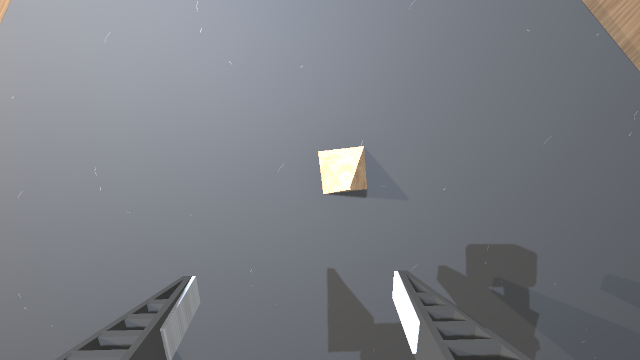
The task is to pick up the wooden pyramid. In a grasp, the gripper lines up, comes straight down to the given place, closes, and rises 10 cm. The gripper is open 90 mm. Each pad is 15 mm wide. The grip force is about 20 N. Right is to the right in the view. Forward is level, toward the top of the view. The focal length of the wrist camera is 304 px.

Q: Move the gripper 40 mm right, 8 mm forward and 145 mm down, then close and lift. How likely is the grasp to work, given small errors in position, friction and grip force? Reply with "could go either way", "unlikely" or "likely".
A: likely

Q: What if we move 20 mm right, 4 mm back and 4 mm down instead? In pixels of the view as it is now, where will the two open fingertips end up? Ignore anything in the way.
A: (244, 289) and (431, 284)

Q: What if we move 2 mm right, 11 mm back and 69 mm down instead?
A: (238, 236) and (369, 233)

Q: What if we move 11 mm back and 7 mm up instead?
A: (195, 321) and (395, 315)

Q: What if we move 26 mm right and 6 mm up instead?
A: (251, 297) and (453, 291)

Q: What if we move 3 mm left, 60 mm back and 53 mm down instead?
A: (232, 311) and (362, 307)

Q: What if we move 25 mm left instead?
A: (144, 290) and (339, 284)

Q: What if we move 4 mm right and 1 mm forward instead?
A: (206, 288) and (400, 283)

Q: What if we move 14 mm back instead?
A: (202, 313) and (390, 308)
